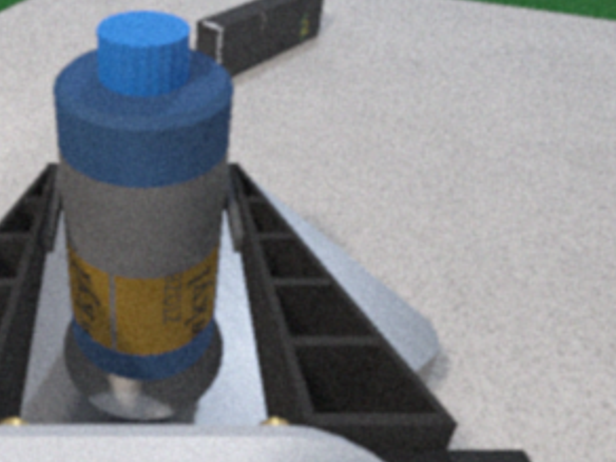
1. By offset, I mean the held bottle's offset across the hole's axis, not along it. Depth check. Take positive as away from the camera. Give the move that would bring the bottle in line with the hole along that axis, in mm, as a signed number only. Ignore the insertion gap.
-1.6
